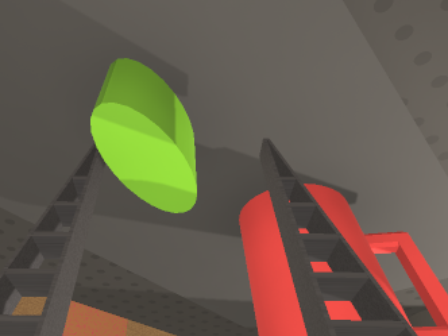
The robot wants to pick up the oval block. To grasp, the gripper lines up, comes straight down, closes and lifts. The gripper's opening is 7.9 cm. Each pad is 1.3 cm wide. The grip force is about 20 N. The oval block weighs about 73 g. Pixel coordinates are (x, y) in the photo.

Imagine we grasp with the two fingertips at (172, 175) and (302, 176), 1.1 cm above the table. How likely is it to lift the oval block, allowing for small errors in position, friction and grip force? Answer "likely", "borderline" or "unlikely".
unlikely
